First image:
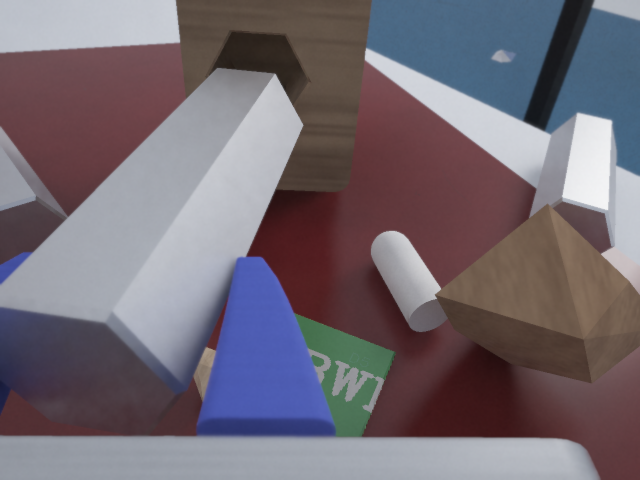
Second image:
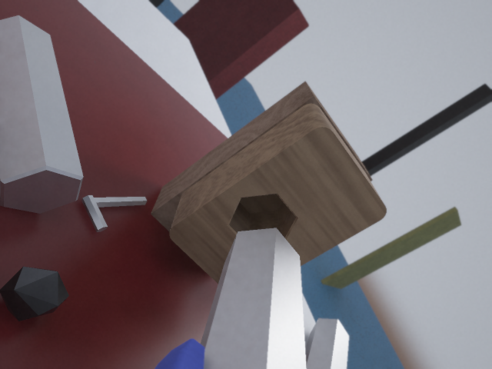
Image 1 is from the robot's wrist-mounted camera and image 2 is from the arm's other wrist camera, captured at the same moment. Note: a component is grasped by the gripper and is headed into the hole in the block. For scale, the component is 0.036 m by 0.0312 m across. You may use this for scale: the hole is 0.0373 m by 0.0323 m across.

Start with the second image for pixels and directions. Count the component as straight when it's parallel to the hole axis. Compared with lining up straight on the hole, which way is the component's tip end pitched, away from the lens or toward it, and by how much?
Away from the lens, 9°
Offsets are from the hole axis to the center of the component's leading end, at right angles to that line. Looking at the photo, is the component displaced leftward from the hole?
Yes
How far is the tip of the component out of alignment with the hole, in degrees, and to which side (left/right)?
5 degrees, right
